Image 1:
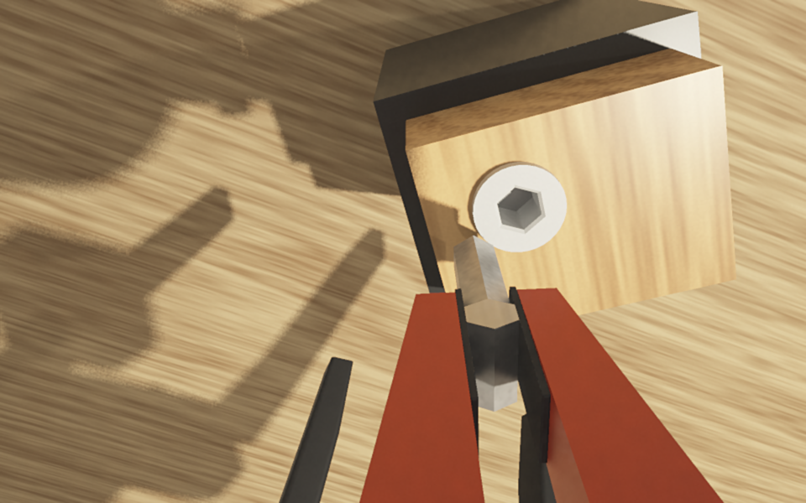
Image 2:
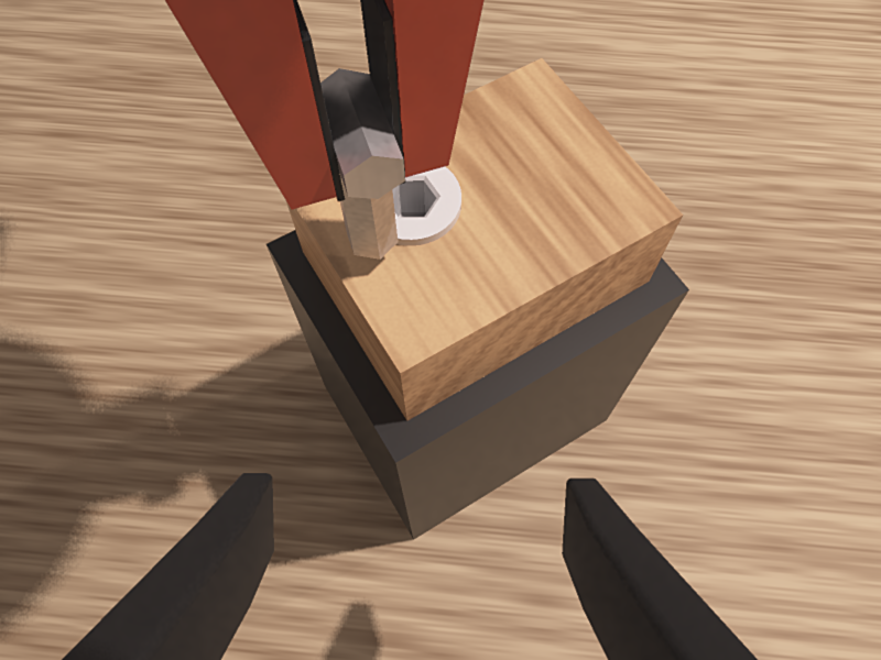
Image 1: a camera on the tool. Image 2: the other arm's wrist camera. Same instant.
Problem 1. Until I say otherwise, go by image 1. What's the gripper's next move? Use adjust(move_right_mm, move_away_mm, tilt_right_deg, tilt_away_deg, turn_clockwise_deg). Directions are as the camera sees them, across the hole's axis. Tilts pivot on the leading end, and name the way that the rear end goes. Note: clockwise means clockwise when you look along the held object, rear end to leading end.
adjust(11.7, -5.3, 0, 0, -12)
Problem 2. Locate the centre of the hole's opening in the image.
(519, 209)
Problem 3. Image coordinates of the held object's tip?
(473, 255)
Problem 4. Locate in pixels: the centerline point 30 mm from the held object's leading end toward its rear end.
(490, 333)
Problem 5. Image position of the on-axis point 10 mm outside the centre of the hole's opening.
(528, 229)
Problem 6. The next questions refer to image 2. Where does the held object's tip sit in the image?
(372, 239)
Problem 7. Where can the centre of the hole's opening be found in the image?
(411, 196)
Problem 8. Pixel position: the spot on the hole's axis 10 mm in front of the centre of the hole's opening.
(408, 162)
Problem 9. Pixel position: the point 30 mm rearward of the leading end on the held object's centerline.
(353, 123)
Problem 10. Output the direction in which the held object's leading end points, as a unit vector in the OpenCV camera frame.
[0.01, 0.43, 0.90]
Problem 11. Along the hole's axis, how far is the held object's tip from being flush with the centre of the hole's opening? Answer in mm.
2.7 mm
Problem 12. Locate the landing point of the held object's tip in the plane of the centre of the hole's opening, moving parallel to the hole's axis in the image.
(374, 247)
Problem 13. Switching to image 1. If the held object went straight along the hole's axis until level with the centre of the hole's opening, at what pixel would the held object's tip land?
(471, 249)
